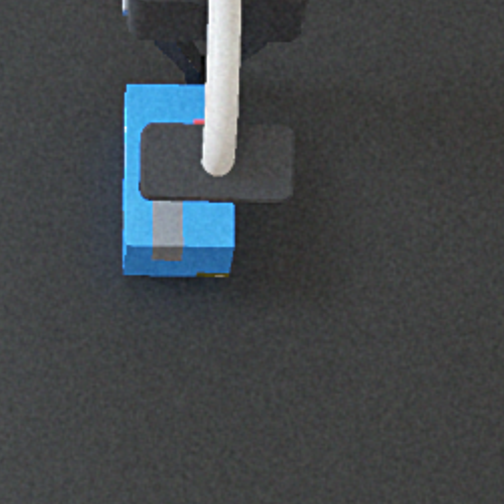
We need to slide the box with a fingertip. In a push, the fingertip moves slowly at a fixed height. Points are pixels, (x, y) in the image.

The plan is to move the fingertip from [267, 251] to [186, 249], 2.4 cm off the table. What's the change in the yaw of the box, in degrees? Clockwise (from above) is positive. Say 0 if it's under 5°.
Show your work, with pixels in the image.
In the image, it goes mostly left.
The center of mass is at [177, 180]. Projected to the push's height, it's at [177, 175].
The push's line passes below the center of mass.
Pushing left, below the center of mass, turns it clockwise.
Answer: 27
